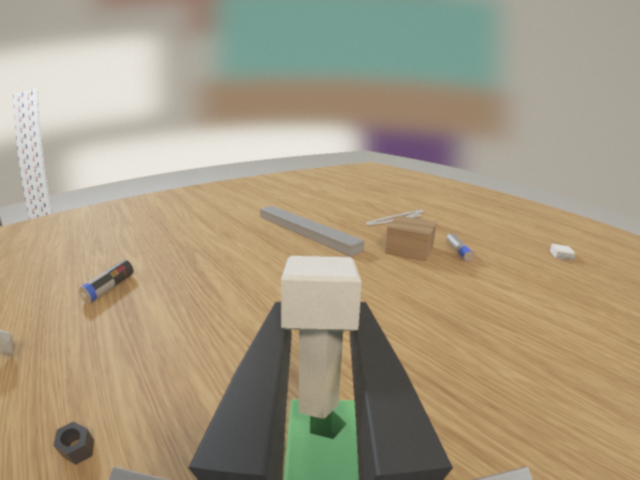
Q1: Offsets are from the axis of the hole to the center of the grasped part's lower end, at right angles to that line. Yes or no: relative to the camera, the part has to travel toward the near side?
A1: No
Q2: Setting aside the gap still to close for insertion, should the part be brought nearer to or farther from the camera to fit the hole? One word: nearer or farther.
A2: farther
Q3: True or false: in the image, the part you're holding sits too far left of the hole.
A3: True
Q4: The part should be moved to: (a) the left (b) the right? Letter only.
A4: b
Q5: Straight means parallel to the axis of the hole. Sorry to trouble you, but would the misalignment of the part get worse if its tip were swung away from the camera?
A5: No
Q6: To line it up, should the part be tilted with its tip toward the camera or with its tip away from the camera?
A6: Tilt it 9° with its tip away from the camera.
